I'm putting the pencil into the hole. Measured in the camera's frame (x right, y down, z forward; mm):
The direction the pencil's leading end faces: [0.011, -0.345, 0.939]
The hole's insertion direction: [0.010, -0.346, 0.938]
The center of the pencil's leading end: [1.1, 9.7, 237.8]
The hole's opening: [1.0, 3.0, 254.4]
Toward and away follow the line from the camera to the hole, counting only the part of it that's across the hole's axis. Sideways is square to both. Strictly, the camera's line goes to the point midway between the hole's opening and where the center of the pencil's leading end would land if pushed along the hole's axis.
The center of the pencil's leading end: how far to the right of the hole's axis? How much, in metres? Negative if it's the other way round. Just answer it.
0.0003
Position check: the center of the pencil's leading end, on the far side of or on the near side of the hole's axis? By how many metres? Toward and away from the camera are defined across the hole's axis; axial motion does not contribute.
Far side, 0.0006 m
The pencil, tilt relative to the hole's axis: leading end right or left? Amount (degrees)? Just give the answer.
Right, 0.1°
